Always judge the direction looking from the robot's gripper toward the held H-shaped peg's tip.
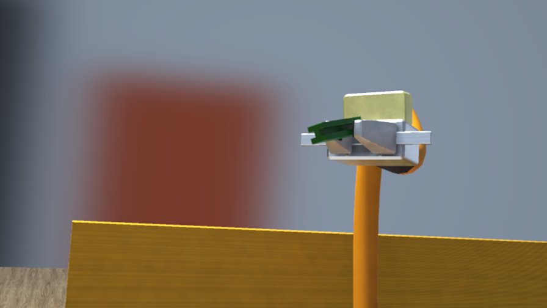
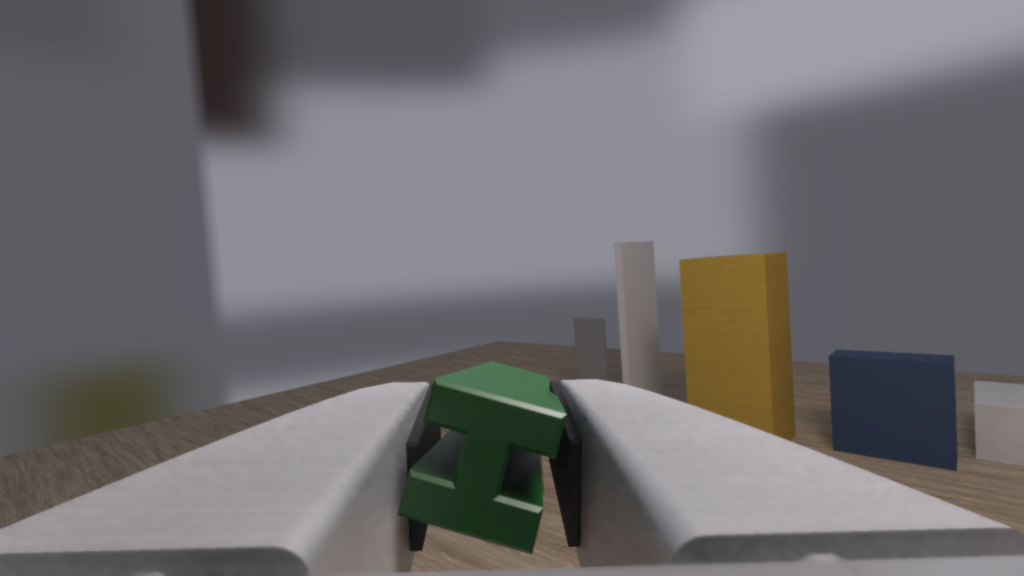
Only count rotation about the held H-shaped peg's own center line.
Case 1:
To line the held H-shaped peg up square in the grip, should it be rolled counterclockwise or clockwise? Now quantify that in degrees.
Counterclockwise, 15 degrees
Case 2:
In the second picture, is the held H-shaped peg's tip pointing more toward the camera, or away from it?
Away
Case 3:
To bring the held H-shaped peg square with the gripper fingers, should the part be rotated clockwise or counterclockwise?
Counterclockwise
